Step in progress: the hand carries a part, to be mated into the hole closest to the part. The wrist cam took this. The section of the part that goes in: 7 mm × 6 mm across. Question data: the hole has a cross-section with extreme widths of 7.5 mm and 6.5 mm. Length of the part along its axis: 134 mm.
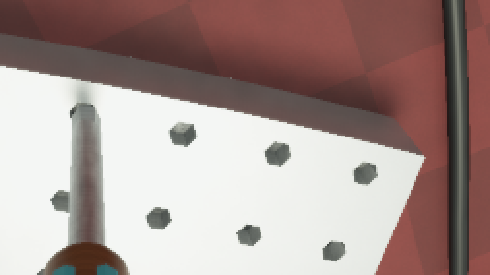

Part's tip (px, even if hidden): (86, 116)
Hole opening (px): (83, 114)
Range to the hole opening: 19.8 cm
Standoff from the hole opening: 0.1 mm
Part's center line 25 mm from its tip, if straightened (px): (86, 161)
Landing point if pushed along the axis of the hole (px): (86, 116)
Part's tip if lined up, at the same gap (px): (83, 115)
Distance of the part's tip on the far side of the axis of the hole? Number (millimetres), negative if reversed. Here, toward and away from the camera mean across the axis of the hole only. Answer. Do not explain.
0.3
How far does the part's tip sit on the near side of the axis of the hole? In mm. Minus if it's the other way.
-0.3
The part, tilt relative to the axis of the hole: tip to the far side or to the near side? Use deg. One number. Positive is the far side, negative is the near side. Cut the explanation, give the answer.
0
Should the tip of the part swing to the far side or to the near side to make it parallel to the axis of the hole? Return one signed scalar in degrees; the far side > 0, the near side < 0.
0
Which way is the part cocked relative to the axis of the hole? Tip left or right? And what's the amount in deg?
0 degrees
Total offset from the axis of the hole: 0.8 mm
